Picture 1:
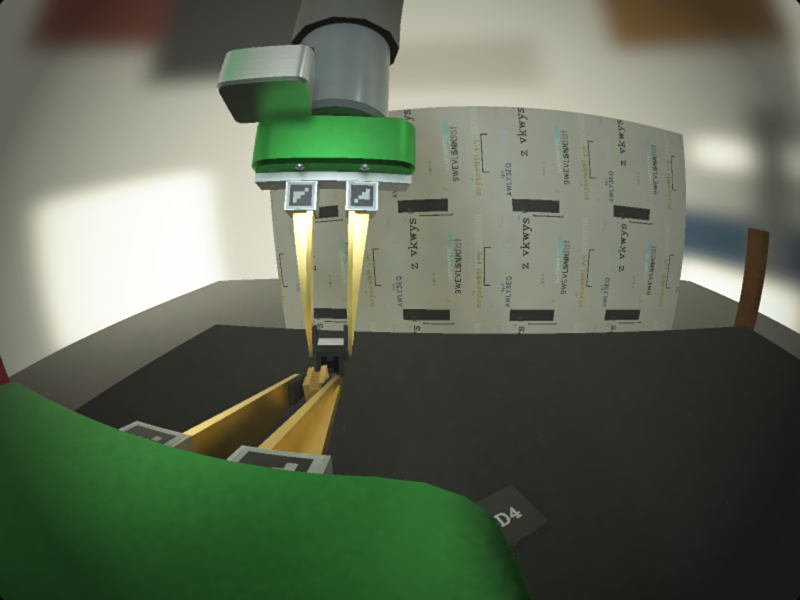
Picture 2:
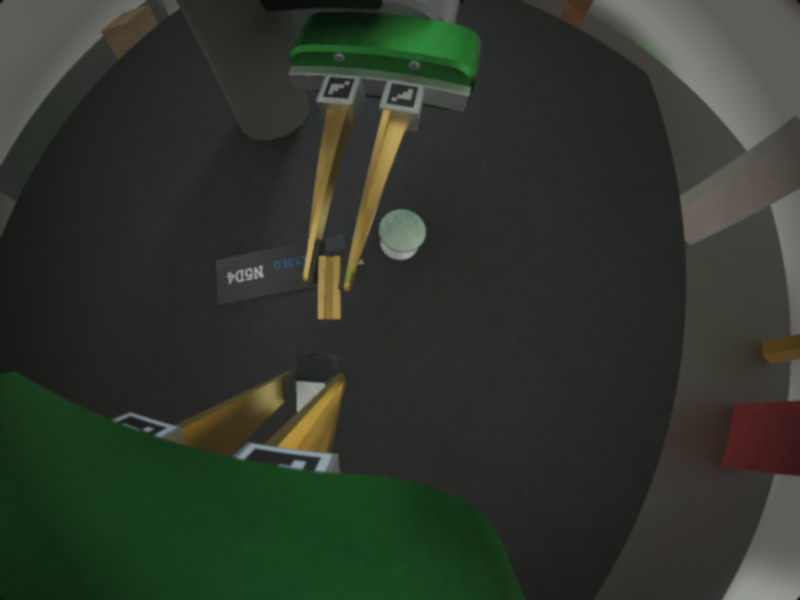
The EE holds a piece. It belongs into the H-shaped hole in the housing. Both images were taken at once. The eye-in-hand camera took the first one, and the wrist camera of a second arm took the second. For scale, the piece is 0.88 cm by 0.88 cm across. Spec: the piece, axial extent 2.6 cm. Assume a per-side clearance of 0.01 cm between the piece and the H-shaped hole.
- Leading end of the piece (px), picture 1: (319, 375)
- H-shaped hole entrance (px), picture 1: (330, 364)
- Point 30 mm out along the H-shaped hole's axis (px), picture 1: (328, 389)
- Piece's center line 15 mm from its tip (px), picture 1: (317, 385)
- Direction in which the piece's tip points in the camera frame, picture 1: [-0.19, -0.05, 0.98]
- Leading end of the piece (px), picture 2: (329, 318)
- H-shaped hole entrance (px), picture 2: (318, 355)
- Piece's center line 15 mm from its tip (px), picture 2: (329, 283)
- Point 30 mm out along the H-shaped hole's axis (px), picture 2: (320, 285)
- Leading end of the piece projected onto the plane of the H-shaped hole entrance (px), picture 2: (328, 355)
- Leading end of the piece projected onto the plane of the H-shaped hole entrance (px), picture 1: (321, 363)
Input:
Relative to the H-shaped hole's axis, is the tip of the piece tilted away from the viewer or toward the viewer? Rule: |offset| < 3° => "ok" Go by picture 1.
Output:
Away
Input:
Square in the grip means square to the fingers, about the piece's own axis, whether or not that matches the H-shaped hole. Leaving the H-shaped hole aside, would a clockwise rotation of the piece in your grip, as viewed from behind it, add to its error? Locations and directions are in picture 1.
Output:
No
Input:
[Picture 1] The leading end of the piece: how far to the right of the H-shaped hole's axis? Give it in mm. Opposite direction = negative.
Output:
-4.7
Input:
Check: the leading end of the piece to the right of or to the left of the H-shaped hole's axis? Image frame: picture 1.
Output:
Left
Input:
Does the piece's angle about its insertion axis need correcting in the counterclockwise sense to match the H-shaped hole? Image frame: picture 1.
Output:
No.
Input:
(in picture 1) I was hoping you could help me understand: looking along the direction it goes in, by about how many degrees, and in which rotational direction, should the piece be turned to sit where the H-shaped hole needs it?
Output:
8° clockwise
